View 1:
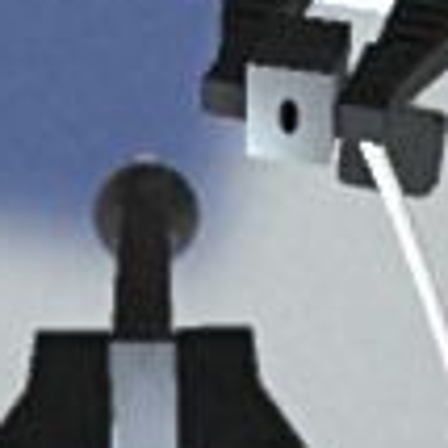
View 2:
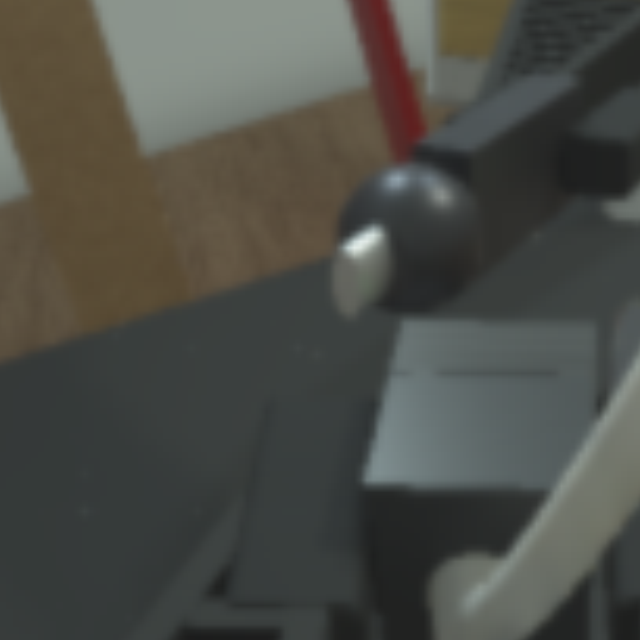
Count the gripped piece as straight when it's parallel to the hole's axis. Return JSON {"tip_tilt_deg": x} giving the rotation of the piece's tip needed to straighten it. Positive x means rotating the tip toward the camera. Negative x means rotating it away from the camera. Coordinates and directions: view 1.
{"tip_tilt_deg": 16}
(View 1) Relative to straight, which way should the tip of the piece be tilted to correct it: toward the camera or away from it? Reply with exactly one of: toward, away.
toward
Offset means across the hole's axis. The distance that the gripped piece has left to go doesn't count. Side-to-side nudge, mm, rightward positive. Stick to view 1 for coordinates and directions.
20 mm
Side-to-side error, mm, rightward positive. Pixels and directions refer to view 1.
-20 mm
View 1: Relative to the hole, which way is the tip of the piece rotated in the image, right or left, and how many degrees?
Left, 14 degrees
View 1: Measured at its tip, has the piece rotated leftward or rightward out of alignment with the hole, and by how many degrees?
Leftward, 14°
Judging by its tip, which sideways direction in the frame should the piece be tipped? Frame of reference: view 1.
Right
